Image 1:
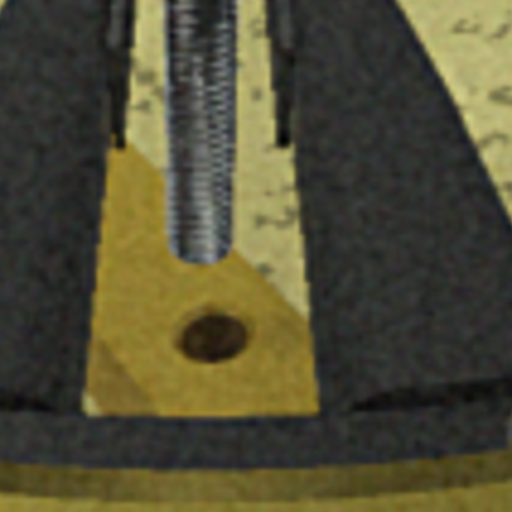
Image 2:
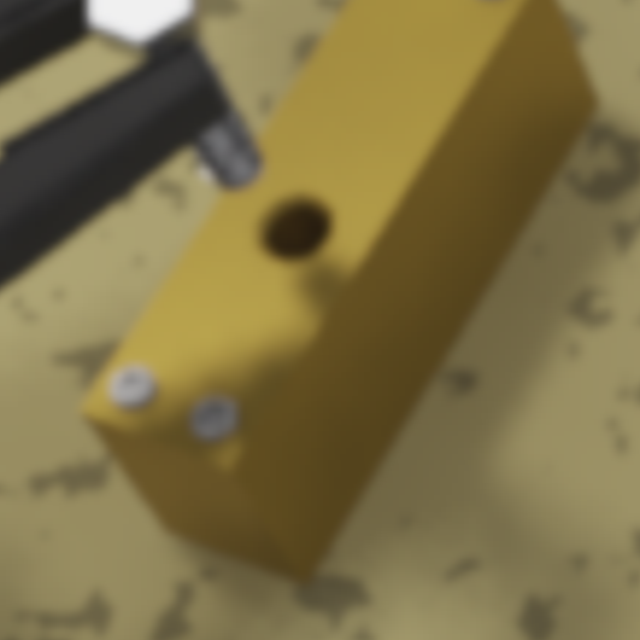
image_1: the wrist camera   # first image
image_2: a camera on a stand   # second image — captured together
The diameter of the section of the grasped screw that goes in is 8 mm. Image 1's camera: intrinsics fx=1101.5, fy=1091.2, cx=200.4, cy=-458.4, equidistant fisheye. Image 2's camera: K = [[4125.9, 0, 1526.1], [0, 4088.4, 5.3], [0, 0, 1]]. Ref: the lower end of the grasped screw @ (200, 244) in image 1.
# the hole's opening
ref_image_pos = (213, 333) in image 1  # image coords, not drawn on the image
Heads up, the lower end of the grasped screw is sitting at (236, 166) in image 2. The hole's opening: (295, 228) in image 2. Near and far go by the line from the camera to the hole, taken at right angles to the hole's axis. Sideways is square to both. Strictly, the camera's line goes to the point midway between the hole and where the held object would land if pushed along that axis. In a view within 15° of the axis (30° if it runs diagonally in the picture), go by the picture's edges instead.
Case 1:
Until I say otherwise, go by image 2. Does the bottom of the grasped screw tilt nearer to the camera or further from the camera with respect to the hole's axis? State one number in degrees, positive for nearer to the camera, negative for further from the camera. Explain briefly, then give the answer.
Bottom at (236, 166)
30 mm back along its center line: (184, 74)
If it were straight, that would be at (171, 52)
The difference has a component of 24.4 px nearer to the camera
At about 6.31 px/mm, that's 24.4 / 6.31 = 3.9 mm
Its upper end leans asin(3.9 / 30) = 7° that way, so its bottom points further from the camera
So: -7

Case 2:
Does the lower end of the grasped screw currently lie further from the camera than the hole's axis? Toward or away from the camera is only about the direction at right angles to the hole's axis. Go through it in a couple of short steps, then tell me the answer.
Image 2: bottom at (236, 166), hole at (295, 228)
Image 1: bottom at (200, 244), hole at (213, 333)
Let g be the gap along the axis, d the offset away from image 2's camera, and s the offset to the right in image 2
s ≈ -2.8 mm
In image 2 it looks 11.1 mm out along the axis: 0.55 g + 0.84 d = 11.1
In image 1 it looks 0.8 mm across the axis (right is positive): -0.98 d + 0.21 s = 0.8
Solving: g = 22.3 mm, d = -1.4 mm
So: no

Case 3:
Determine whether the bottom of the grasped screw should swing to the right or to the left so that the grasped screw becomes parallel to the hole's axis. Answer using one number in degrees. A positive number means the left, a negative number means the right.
0
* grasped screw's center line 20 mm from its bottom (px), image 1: (200, 128)
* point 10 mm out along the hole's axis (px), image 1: (203, 289)
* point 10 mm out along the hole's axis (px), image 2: (275, 193)
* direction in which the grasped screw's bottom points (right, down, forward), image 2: [-0.06, 0.44, 0.90]
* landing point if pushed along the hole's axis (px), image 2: (280, 245)
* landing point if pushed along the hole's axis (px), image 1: (223, 348)
